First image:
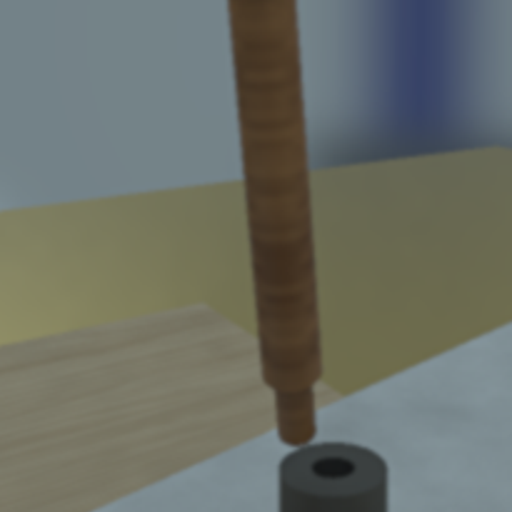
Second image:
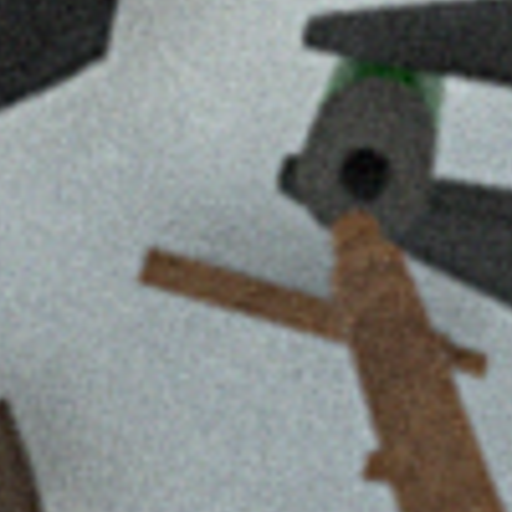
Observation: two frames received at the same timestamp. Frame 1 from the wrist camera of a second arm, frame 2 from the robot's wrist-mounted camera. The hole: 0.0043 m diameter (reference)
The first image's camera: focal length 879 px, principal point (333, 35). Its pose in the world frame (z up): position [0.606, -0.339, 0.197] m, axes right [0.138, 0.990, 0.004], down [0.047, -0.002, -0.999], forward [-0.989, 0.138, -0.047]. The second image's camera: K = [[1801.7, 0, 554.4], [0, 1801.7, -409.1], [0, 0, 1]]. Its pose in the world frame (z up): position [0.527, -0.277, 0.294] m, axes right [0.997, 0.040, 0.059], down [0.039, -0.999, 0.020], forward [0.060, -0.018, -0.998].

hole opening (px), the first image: (333, 467)
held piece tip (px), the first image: (297, 433)
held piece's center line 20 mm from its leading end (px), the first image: (282, 253)
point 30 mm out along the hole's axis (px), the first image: (333, 165)
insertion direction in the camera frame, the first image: [0.00, 1.00, 0.00]
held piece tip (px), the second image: (354, 233)
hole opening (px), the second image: (364, 174)
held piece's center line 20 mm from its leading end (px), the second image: (401, 370)
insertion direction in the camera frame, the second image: [-0.01, -0.02, 1.00]
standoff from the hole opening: 3 mm
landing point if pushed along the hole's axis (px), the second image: (358, 217)
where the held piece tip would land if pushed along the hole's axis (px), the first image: (297, 468)
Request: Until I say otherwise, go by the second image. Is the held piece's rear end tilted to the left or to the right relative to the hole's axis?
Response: right
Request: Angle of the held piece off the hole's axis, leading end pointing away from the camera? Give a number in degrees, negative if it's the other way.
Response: -2
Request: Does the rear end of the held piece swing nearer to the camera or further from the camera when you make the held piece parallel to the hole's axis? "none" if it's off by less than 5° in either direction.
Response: none
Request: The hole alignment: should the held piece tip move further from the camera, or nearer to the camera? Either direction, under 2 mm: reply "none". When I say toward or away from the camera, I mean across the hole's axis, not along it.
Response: nearer
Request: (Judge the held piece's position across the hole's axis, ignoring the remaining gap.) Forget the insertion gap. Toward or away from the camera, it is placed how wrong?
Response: Too far away from the camera
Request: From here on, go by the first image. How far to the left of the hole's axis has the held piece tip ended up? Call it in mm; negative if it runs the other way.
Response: 4
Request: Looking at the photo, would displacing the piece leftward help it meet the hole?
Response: No
